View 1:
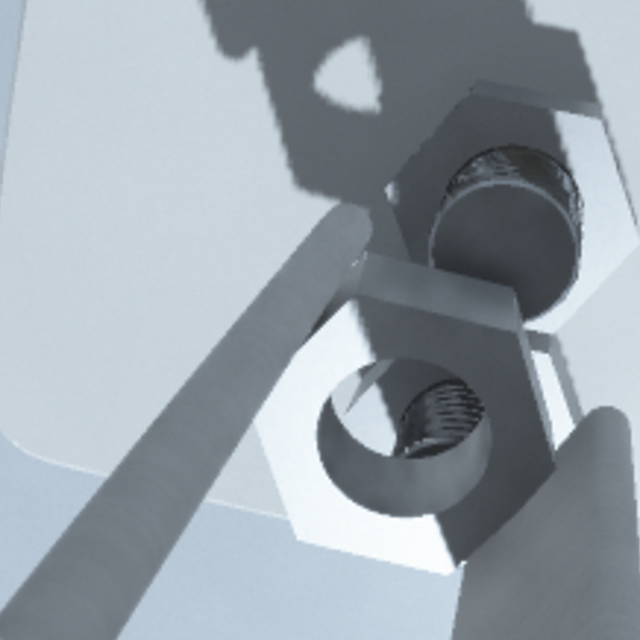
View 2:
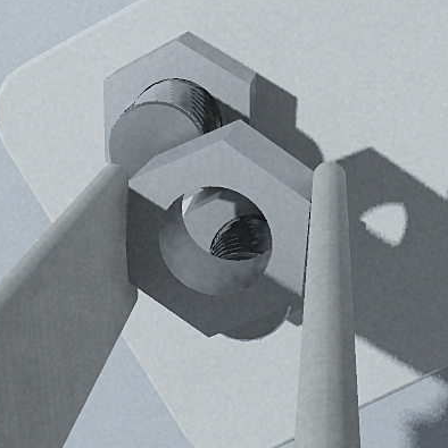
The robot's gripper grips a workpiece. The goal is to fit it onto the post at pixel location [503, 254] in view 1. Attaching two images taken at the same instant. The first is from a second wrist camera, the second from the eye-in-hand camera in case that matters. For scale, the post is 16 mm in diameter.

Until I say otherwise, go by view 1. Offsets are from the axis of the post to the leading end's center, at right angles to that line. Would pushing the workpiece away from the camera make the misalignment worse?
Yes
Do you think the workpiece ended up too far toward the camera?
No
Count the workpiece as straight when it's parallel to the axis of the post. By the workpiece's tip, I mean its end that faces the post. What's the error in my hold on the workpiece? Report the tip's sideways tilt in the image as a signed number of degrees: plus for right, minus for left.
-5°
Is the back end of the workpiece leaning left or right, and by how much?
Right, 5°
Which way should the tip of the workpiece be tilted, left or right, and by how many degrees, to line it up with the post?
Right, 5 degrees
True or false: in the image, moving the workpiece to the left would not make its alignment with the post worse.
False
